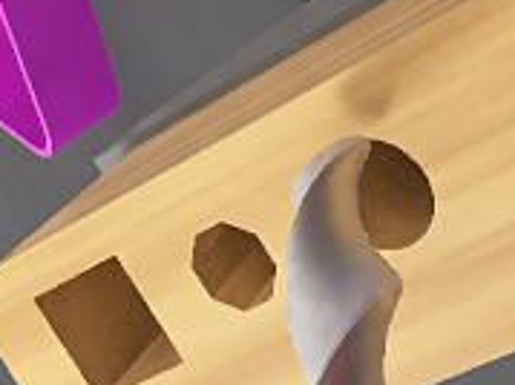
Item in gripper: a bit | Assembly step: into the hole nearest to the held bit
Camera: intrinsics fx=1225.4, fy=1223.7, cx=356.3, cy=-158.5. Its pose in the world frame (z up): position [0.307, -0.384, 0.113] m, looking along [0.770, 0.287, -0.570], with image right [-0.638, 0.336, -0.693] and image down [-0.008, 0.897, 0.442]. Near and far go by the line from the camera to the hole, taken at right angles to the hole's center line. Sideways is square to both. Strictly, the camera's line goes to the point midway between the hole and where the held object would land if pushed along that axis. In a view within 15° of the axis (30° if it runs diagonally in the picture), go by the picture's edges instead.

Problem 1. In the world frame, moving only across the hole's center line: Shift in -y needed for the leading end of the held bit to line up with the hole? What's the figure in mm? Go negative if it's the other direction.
-5.6

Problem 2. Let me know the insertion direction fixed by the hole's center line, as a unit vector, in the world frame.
[0.47, 0.19, -0.86]

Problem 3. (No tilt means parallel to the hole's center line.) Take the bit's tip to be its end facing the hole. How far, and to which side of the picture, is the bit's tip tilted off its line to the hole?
21° to the left

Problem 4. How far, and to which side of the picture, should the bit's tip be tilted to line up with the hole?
21° to the right

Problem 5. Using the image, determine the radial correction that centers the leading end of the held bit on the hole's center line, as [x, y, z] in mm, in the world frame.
[-2.3, 5.6, 0.0]

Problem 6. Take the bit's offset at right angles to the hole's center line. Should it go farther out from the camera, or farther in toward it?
Farther out from the camera, 2.1 mm.

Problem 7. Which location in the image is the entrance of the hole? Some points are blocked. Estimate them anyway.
[376, 195]

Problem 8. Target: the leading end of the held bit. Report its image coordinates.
[330, 170]

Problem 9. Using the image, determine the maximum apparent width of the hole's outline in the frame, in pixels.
123 px

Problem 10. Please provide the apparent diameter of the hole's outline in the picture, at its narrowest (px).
100 px

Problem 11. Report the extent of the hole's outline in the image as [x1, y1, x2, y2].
[321, 138, 434, 250]

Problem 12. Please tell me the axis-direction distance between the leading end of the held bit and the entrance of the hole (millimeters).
5.0 mm

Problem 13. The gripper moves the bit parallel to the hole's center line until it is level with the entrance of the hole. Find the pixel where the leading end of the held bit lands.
[347, 149]

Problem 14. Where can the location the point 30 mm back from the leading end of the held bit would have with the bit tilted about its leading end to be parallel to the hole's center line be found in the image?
[198, 330]
